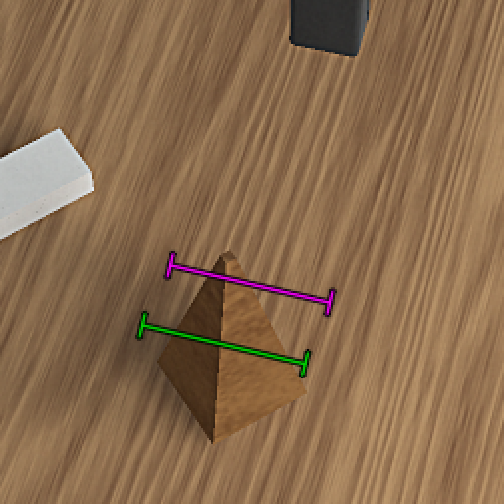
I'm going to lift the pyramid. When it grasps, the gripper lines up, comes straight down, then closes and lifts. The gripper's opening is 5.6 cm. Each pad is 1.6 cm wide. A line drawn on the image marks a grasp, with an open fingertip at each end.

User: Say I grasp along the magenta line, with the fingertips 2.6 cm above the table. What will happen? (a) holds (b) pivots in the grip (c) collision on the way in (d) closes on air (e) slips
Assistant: e
